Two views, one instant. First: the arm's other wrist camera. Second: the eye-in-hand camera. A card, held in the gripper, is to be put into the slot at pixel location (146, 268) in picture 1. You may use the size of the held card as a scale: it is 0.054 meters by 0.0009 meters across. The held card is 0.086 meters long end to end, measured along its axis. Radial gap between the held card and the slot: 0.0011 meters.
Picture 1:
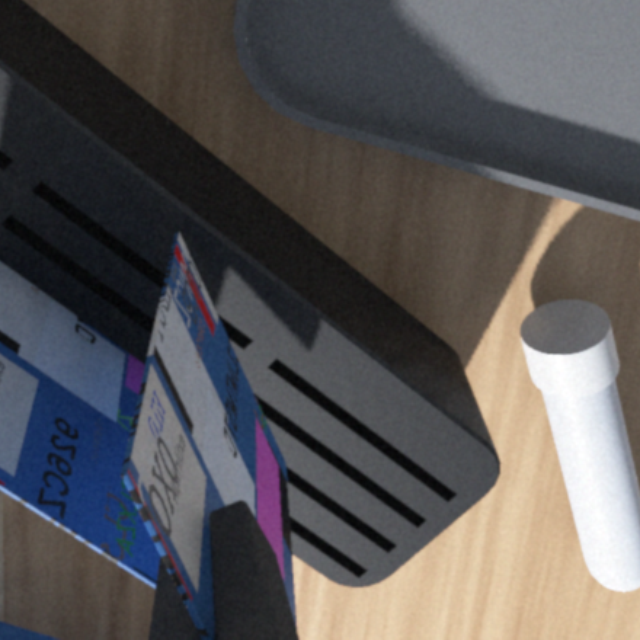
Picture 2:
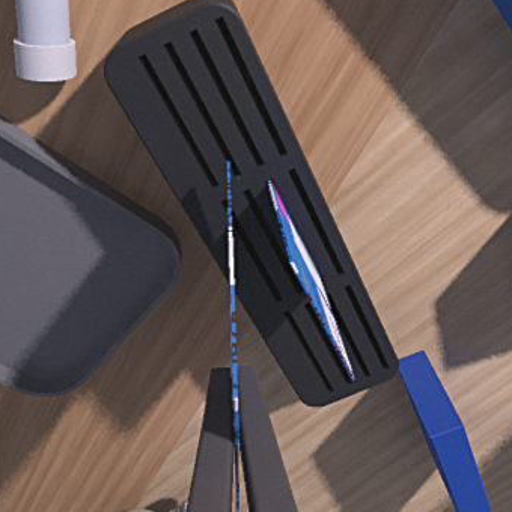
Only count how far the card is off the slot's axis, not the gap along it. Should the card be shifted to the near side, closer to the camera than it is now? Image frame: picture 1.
Yes
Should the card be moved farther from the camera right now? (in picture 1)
No
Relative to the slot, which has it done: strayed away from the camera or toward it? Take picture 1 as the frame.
away
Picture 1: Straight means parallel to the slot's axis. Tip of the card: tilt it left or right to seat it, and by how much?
Left by 3°
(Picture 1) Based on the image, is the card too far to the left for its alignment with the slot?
No
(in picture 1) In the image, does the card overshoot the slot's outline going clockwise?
Yes.
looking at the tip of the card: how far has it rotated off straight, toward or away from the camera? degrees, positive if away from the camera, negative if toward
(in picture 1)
+10°
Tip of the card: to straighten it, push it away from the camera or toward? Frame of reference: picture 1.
Toward
